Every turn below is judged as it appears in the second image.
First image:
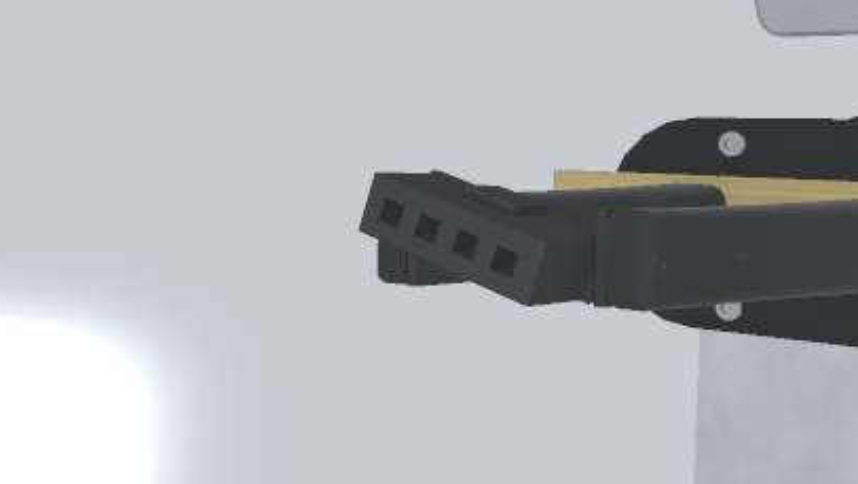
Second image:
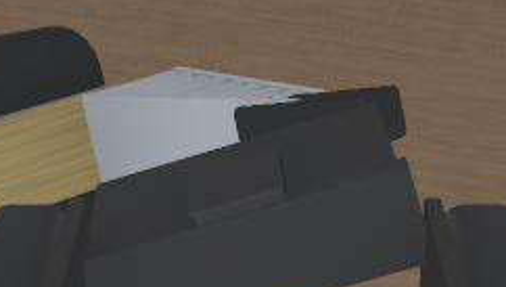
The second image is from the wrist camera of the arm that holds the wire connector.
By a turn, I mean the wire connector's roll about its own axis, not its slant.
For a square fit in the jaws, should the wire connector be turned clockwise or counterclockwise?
Clockwise
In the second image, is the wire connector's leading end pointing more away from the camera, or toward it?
Away
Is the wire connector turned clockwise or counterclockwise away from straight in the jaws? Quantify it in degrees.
Counterclockwise, 16.8°
